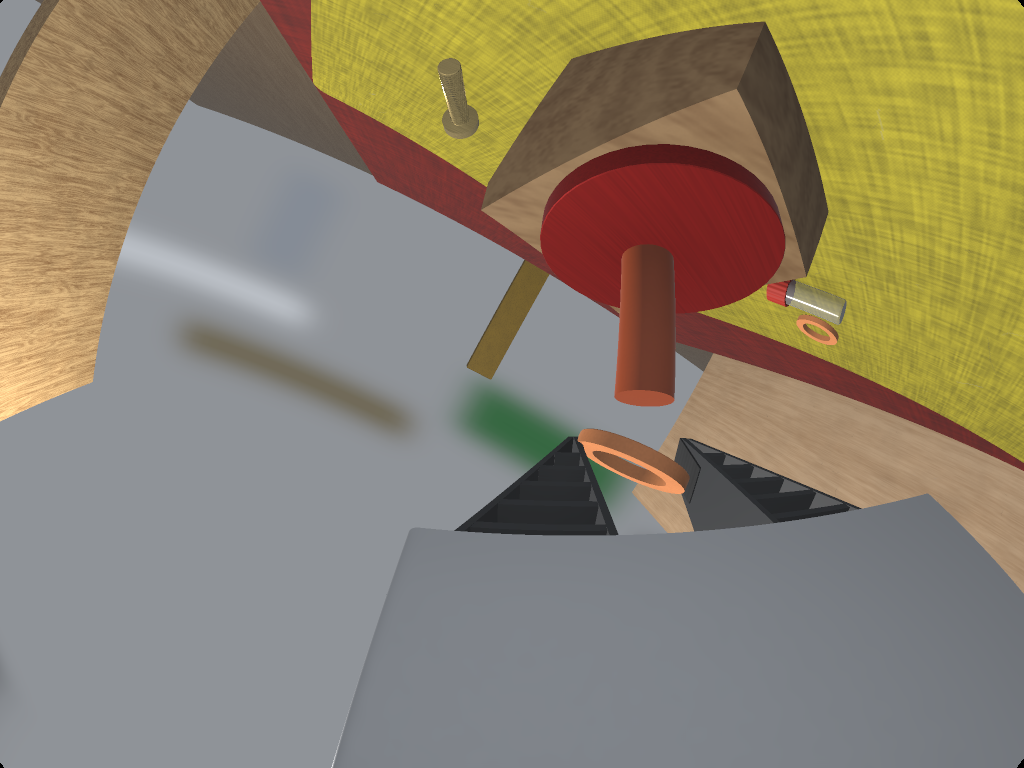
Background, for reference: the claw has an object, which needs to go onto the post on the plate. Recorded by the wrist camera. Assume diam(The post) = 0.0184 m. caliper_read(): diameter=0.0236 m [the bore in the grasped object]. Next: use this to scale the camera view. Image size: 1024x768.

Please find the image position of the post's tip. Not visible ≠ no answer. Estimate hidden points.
[644, 398]
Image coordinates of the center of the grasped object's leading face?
[634, 456]
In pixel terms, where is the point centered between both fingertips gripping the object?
[628, 455]
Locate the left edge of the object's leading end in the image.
[581, 433]
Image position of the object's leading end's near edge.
[637, 441]
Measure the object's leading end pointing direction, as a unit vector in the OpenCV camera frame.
[0.47, -0.85, 0.23]
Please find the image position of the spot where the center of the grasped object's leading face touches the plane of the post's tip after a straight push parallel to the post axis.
[639, 398]
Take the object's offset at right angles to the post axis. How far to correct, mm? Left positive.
-1 mm
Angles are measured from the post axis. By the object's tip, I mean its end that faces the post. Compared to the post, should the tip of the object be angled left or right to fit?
Left.
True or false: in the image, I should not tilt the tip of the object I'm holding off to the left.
False
